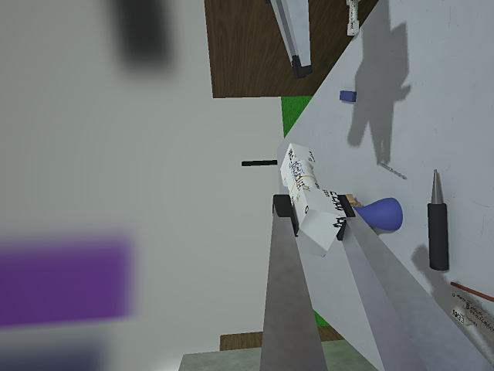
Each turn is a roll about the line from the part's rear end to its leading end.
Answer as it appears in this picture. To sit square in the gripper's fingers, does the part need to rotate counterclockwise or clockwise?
Counterclockwise

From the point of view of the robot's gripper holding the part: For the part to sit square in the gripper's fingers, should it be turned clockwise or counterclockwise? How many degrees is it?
Counterclockwise, 14°

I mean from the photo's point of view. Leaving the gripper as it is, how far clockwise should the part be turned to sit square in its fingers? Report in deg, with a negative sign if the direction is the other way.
-14
